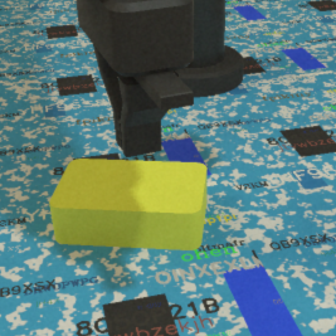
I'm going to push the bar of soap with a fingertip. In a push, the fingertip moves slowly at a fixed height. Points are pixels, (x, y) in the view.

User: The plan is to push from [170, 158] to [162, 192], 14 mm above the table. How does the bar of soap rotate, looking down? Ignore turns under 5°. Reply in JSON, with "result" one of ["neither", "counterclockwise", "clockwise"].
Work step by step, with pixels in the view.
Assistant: In the view, it goes mostly down.
The center of mass is at [132, 202].
The push's line passes right of the center of mass.
Pushing down, right of the center of mass, turns it clockwise.
Answer: {"result": "clockwise"}
